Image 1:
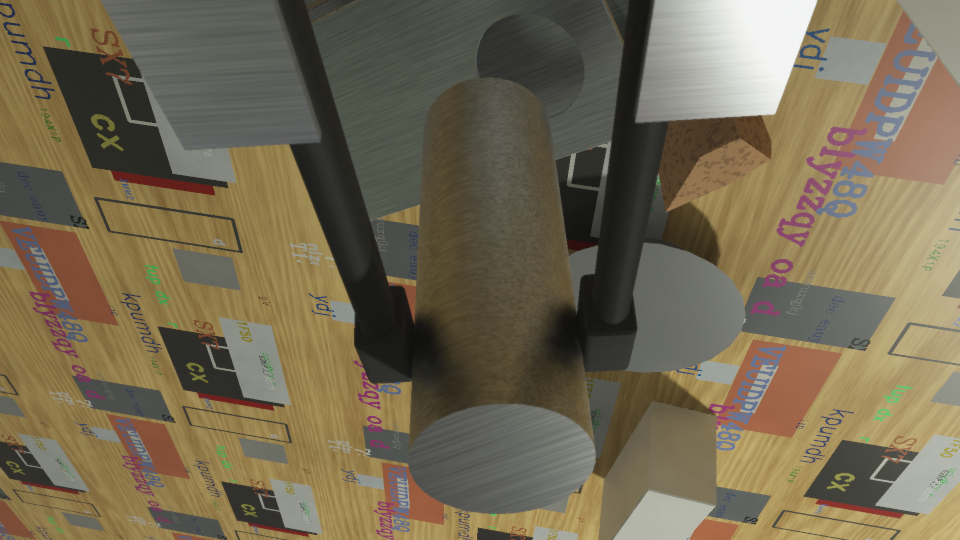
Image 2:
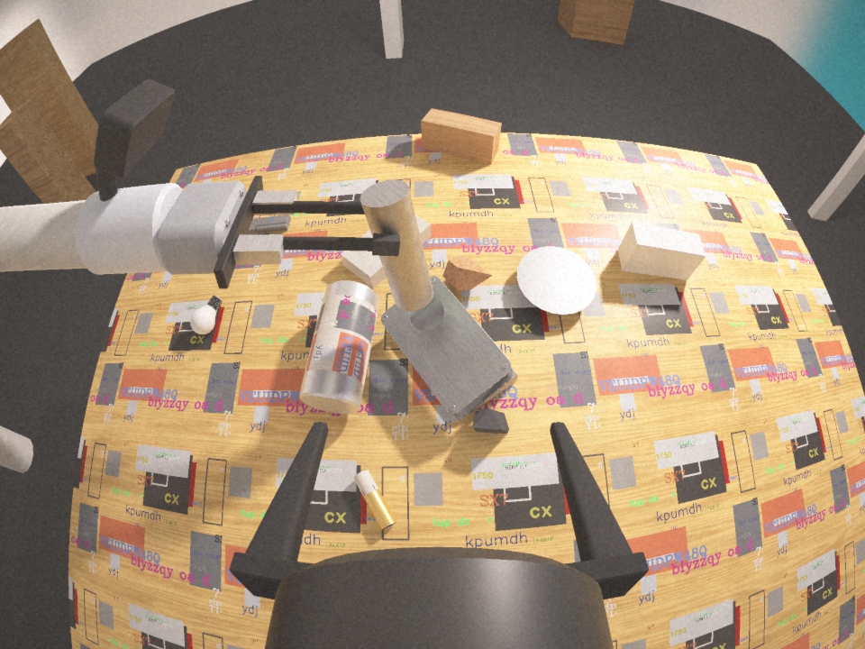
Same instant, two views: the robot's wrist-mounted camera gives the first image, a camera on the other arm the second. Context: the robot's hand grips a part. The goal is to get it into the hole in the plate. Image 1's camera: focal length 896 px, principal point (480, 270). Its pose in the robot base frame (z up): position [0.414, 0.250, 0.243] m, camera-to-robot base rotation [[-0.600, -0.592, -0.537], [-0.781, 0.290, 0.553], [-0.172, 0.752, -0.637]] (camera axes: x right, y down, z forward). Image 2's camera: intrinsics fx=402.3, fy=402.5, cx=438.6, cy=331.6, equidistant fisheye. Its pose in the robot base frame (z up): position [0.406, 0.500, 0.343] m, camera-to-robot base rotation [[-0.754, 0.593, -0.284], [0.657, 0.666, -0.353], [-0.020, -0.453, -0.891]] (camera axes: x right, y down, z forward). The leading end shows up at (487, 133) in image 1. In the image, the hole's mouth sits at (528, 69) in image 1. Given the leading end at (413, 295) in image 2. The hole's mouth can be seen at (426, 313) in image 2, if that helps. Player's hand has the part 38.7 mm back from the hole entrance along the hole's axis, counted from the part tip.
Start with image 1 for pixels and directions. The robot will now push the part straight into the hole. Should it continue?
Not yet. Tilt the part's rear end 18.3° left and 6.2° up in the image, pivoting on its leading end. Then guide it straight in.
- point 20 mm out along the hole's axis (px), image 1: (508, 100)
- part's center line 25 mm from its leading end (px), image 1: (489, 197)
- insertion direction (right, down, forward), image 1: [0.30, -0.57, 0.76]
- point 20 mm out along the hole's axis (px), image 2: (420, 304)
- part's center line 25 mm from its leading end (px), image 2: (407, 272)
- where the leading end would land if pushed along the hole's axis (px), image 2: (426, 313)
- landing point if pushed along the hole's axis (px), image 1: (528, 69)
